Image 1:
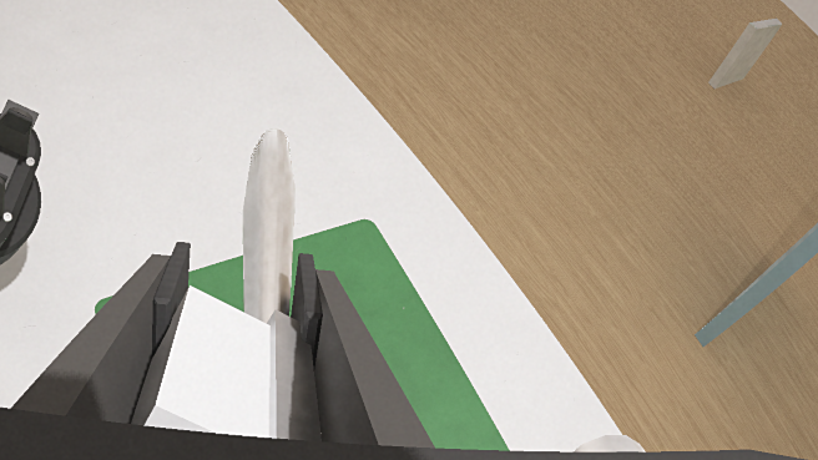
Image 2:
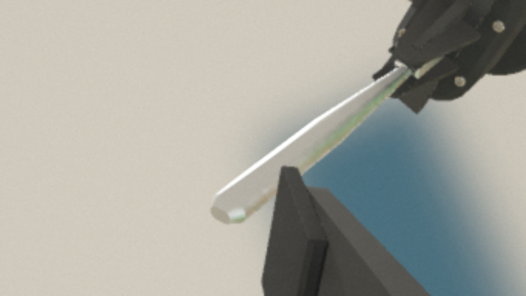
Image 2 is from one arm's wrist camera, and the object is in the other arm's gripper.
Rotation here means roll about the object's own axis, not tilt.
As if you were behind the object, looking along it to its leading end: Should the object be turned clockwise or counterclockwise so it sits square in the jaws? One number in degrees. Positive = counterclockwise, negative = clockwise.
+23
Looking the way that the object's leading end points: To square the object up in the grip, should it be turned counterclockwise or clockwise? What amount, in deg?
23° counterclockwise
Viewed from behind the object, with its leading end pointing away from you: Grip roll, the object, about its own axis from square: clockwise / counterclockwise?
Clockwise
